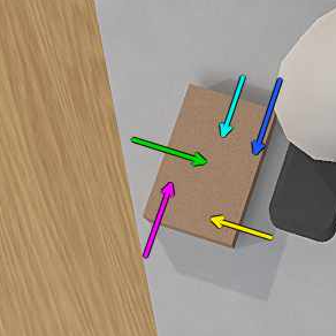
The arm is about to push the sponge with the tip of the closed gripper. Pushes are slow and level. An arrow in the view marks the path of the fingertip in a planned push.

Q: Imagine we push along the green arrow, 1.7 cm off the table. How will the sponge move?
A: It slides along with almost no turn.
